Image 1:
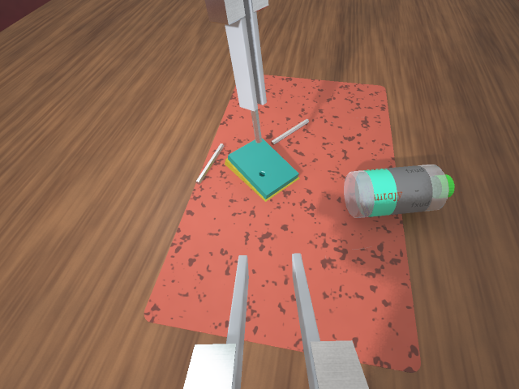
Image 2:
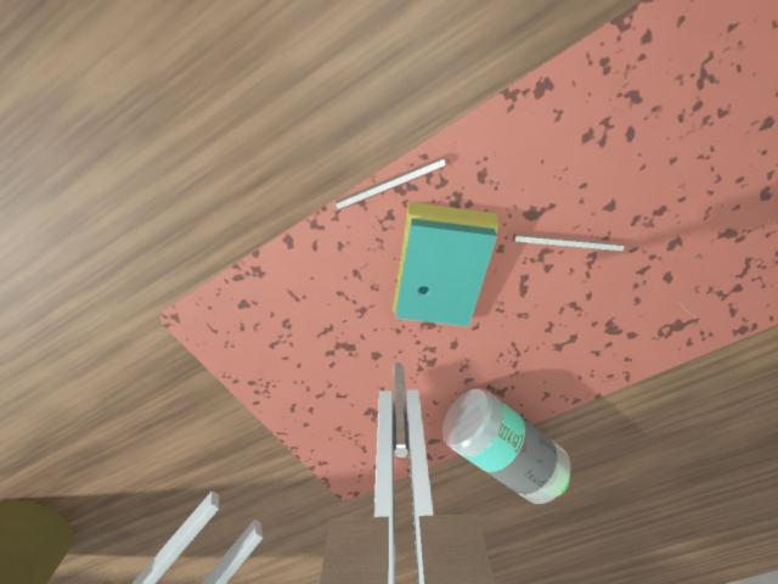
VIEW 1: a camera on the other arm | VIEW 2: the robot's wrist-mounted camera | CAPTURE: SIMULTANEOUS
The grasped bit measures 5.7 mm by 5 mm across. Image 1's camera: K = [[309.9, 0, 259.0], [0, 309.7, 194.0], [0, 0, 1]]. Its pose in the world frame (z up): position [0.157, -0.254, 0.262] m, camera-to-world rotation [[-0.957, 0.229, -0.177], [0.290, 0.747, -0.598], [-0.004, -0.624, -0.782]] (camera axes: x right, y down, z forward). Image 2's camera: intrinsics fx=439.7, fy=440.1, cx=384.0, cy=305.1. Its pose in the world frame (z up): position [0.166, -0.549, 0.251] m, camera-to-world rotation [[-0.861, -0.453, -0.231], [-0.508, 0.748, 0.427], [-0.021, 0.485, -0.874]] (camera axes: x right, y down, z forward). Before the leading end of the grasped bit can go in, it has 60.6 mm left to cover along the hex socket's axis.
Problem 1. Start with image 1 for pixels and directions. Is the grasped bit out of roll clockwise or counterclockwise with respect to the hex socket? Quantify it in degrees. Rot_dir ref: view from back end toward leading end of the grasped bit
Hard to tell from this view: somewhere between 14 degrees clockwise and 19 degrees counterclockwise. A closer look or another angle would help.
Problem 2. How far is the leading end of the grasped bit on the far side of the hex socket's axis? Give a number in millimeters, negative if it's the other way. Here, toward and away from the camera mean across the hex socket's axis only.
-11.5
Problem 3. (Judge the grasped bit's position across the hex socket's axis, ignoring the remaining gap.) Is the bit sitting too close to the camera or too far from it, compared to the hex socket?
Too close
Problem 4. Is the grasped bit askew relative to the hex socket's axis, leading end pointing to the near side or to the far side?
Near side
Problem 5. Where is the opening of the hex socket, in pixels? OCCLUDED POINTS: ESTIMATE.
(262,173)
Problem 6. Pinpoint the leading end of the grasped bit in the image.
(258,141)
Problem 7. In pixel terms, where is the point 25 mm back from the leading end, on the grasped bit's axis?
(255,115)
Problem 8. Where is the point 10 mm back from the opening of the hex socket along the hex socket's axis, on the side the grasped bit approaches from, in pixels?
(263,168)
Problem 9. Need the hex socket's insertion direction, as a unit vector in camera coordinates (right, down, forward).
[-0.10, 0.52, 0.85]
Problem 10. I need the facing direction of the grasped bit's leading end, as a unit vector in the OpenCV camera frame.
[0.12, 0.71, 0.70]
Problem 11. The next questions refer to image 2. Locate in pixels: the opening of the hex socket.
(423,291)
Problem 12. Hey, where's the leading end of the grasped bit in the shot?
(398,367)
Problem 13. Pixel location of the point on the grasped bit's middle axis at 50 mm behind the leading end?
(400,431)
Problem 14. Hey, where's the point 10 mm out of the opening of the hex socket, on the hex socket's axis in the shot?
(424,301)
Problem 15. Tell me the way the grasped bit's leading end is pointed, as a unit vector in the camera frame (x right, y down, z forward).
[0.01, -0.33, 0.94]
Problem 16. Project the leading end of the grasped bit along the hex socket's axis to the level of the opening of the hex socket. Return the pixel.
(399,291)
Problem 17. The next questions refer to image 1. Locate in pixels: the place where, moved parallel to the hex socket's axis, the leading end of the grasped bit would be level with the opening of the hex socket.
(253,181)
